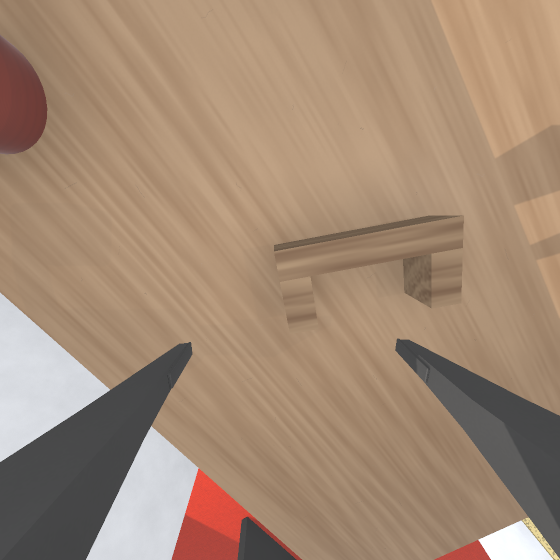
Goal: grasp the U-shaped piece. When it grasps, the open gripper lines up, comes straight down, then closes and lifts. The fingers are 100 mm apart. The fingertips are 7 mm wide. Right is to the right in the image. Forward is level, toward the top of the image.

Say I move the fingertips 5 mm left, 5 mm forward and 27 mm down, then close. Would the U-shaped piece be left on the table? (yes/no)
no

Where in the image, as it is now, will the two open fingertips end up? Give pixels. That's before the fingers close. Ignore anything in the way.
[198, 315] and [365, 312]

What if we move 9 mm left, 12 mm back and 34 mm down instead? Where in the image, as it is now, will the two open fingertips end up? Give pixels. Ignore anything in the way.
[197, 334] and [352, 332]

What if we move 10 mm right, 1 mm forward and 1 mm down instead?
[213, 345] and [415, 341]

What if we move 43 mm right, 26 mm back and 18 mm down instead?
[279, 368] and [444, 365]
